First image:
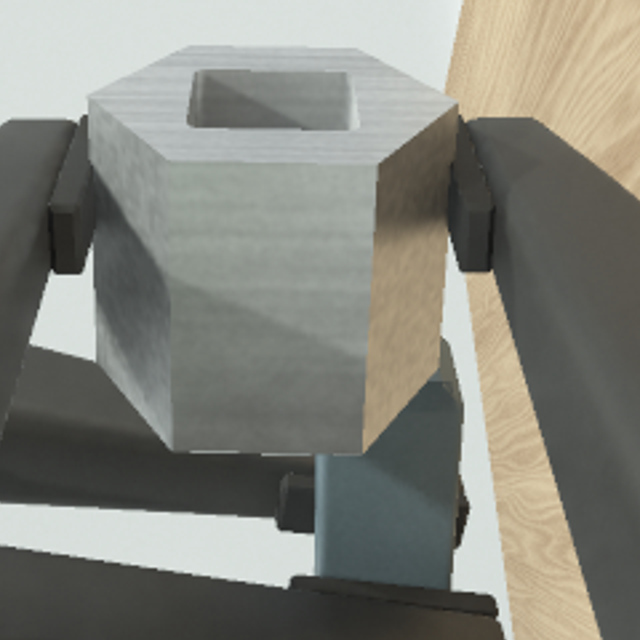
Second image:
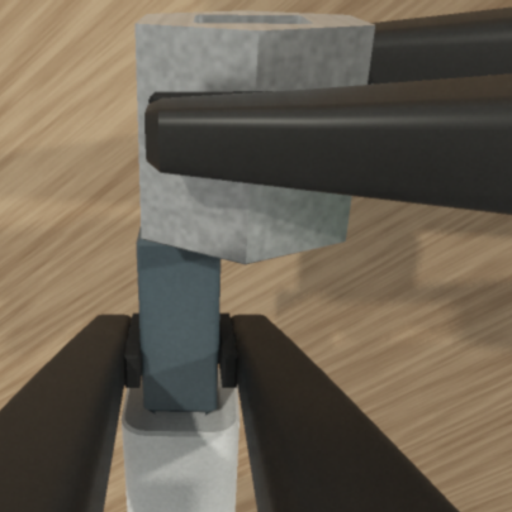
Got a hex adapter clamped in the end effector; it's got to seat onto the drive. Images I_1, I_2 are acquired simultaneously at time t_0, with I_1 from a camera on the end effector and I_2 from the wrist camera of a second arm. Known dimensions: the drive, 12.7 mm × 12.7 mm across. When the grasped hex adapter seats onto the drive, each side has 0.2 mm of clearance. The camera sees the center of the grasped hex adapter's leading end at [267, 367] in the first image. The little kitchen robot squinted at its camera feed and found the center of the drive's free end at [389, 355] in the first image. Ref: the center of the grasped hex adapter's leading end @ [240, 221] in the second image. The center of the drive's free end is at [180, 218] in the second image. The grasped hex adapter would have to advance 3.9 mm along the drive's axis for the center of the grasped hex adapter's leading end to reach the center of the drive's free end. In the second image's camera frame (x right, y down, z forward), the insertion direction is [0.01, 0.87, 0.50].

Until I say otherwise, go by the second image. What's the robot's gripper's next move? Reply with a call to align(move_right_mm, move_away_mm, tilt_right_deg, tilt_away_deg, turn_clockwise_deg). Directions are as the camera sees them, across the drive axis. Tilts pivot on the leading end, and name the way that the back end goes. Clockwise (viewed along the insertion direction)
align(-8.7, 11.4, 0, -1, 0)
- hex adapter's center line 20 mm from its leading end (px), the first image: [271, 154]
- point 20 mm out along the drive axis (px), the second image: [178, 81]
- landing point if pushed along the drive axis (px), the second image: [239, 248]
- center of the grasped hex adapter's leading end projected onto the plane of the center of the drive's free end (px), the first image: [267, 406]
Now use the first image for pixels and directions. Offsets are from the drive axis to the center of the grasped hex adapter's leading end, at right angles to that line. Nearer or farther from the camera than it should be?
nearer
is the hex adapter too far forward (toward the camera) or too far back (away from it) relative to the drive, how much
too far forward, 9.3 mm
